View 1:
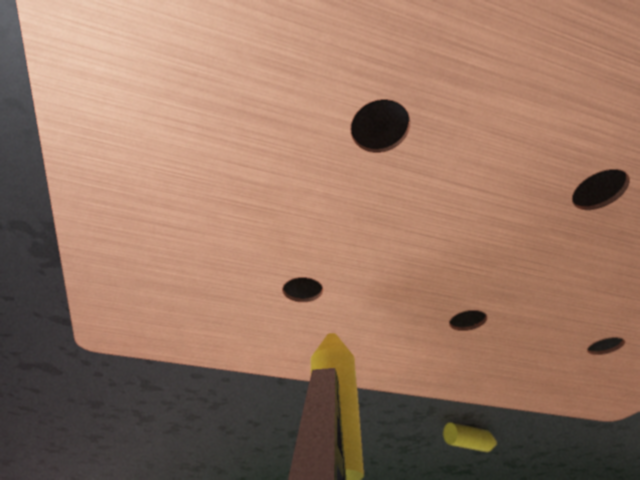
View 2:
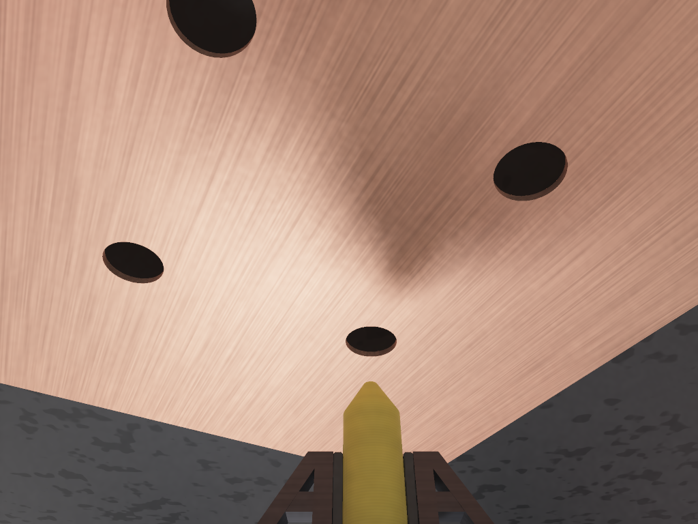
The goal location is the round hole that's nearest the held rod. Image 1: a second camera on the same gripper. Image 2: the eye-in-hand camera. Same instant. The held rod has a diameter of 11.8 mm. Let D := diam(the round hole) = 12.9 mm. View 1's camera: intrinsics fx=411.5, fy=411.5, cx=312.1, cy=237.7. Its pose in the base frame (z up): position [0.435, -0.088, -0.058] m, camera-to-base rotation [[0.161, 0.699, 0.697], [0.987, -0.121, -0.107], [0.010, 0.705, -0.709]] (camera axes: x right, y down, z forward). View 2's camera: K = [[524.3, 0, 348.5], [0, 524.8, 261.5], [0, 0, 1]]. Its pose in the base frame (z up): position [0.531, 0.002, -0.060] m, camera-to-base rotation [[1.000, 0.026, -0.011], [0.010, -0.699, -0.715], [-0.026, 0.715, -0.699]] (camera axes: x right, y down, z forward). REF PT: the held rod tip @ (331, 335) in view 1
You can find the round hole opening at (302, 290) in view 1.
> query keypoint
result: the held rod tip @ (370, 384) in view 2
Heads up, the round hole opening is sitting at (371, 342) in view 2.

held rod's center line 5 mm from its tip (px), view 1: (332, 352)
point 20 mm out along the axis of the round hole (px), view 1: (302, 347)
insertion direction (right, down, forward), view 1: [-0.01, -0.71, 0.71]
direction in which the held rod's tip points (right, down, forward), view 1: [0.00, -0.72, 0.69]
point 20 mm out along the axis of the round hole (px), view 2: (371, 414)
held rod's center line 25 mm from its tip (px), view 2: (374, 504)
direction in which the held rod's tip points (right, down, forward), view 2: [0.00, -0.72, 0.69]
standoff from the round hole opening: 17.4 mm
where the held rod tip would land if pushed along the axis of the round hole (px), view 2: (370, 321)
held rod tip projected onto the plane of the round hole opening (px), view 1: (329, 286)

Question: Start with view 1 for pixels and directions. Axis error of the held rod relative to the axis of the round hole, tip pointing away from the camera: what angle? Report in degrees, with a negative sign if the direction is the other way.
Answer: -2

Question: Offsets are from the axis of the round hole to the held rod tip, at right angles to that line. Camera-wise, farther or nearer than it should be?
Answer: Nearer

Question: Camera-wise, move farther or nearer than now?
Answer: Farther
